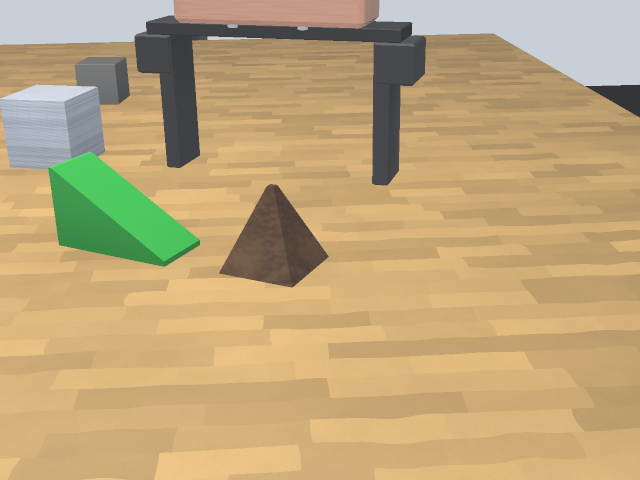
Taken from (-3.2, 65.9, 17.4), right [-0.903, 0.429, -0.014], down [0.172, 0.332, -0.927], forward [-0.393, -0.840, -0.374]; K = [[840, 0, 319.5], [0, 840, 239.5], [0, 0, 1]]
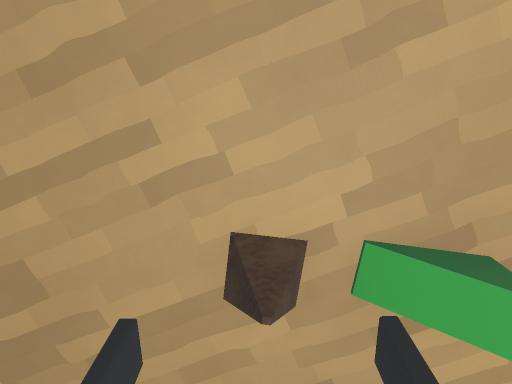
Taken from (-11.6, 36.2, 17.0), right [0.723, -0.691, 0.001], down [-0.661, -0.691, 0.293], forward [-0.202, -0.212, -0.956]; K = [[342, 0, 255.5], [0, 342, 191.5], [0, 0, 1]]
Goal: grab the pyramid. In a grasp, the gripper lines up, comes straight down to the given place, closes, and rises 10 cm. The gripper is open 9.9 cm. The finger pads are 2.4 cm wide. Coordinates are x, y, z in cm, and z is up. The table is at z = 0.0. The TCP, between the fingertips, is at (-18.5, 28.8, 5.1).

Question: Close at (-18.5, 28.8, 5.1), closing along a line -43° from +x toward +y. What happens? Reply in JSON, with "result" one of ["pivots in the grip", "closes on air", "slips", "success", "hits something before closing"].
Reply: {"result": "closes on air"}
